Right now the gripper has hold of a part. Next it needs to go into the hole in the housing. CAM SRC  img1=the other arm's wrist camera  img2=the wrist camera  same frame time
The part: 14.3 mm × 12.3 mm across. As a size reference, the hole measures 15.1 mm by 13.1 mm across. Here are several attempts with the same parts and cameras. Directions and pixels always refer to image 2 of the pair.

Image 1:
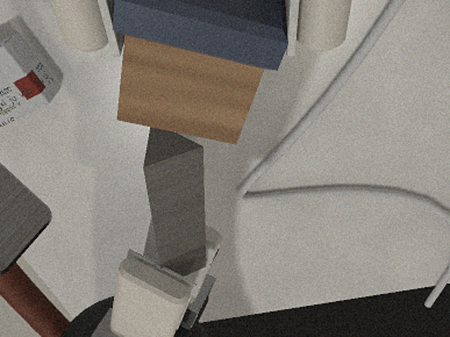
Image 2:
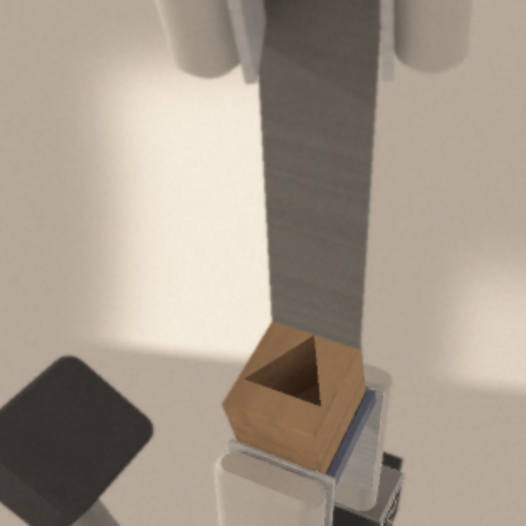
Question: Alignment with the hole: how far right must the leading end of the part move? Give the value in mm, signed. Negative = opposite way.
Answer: -7.0

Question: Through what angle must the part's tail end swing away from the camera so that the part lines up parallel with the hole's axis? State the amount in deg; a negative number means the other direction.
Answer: -10

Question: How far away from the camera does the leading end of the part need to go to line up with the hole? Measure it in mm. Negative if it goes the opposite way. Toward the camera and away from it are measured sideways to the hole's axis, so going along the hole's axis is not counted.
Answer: 5.5

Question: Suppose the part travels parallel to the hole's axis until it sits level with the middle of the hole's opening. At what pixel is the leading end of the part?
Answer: [337, 391]

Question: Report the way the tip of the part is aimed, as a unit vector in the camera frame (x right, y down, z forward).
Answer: [-0.06, 0.72, 0.69]

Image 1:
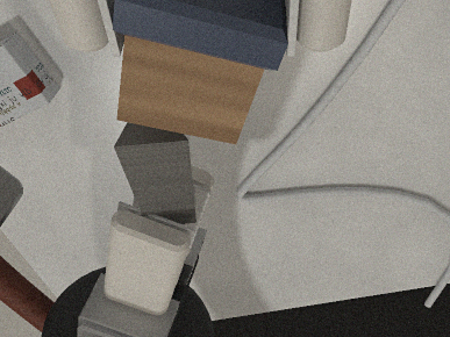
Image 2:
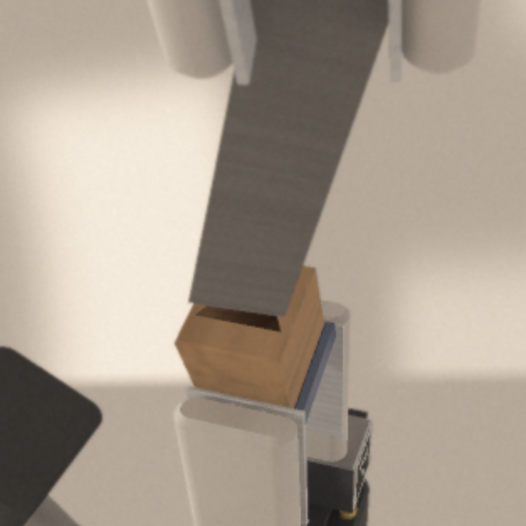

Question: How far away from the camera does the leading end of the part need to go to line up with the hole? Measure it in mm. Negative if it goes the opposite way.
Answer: 5.3

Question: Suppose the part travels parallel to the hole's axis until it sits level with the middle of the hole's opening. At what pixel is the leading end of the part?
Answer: [249, 328]

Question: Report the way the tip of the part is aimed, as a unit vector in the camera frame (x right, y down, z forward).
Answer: [-0.31, 0.62, 0.72]

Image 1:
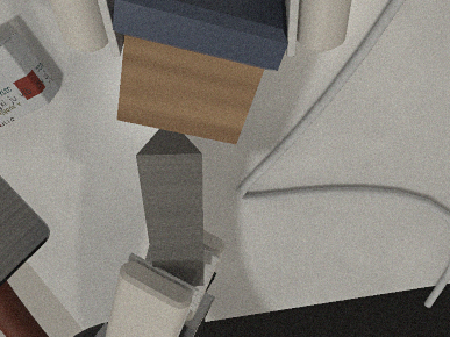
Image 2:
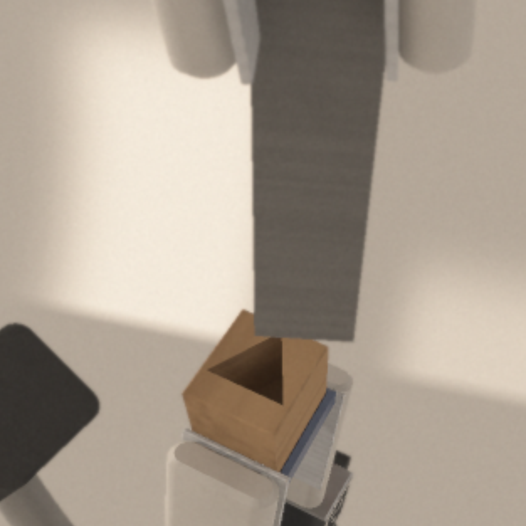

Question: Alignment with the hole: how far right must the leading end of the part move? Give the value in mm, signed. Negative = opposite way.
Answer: -8.0

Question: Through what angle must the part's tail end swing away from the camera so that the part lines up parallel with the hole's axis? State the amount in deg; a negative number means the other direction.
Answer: -13

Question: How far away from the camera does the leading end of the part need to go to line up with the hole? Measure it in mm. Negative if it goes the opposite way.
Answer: 4.9

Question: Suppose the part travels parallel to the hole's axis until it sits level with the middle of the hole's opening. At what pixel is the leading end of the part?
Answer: [305, 390]

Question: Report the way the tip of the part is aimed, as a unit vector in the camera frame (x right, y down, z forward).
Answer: [-0.10, 0.72, 0.68]
